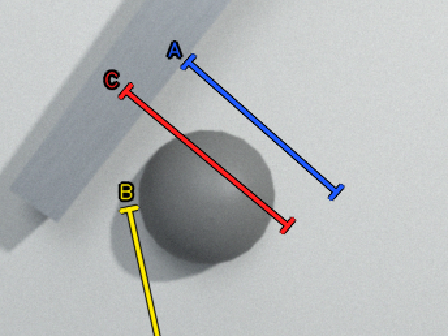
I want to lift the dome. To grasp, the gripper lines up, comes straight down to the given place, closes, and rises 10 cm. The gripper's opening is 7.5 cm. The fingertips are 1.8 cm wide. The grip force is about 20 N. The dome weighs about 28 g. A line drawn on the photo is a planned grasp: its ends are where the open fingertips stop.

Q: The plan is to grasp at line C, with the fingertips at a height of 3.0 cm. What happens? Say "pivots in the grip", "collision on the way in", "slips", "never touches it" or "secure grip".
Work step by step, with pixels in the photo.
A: Open fingertips: (125, 91) and (287, 225)
Way in: clear.
Between the pads: nothing. They close 0.4 cm short of it.
Answer: never touches it
